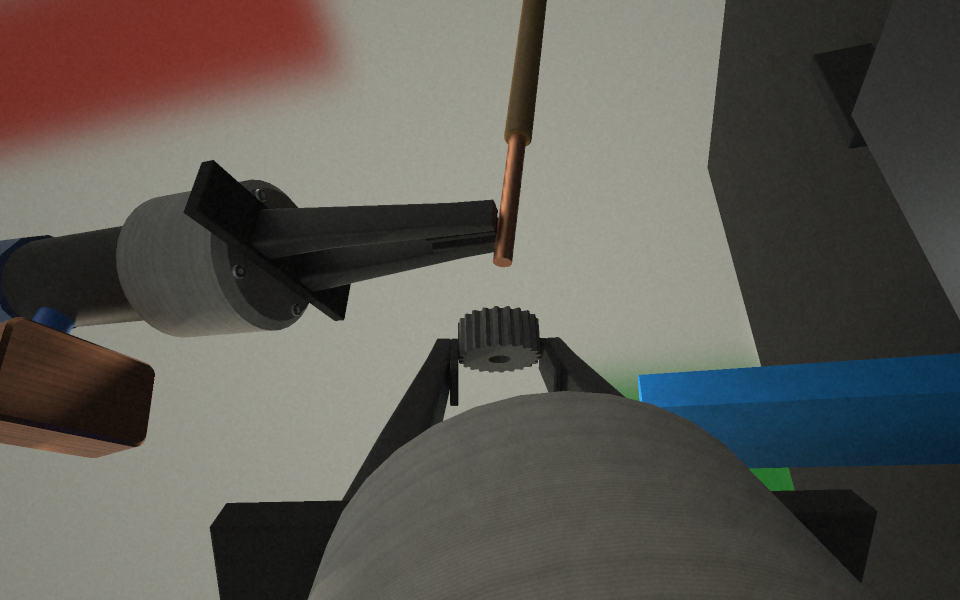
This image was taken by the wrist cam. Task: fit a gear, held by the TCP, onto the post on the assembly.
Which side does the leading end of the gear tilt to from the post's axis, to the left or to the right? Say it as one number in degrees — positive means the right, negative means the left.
-9
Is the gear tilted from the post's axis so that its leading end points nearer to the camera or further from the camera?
further
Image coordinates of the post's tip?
(502, 262)
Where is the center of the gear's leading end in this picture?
(498, 323)
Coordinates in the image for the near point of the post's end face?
(502, 257)
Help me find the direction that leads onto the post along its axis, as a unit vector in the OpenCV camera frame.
[0.13, -0.90, 0.42]
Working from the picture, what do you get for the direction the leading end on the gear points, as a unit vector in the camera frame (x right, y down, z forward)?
[-0.02, -0.89, 0.45]
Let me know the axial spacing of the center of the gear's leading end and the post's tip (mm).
22.9
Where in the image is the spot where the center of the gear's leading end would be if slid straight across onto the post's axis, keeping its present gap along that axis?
(494, 325)
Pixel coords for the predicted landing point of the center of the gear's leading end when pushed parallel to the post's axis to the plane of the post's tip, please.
(505, 260)
